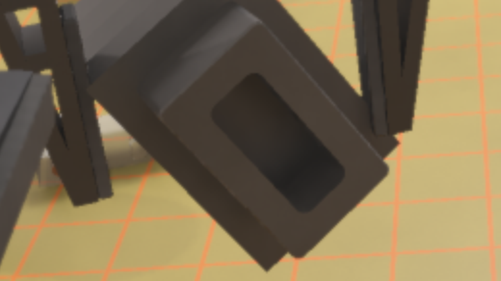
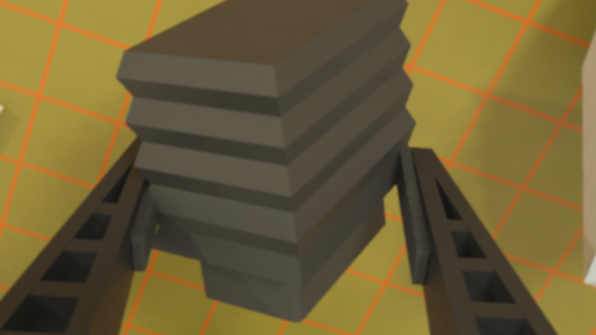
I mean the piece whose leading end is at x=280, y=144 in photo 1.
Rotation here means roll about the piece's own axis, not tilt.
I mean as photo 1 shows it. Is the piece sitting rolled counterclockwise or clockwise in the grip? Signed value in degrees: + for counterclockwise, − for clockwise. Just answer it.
30
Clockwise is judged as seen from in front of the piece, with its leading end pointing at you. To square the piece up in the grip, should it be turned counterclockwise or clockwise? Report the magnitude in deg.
clockwise, 30 deg
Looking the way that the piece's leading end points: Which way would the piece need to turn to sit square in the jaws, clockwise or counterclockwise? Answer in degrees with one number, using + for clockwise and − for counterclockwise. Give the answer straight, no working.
-30
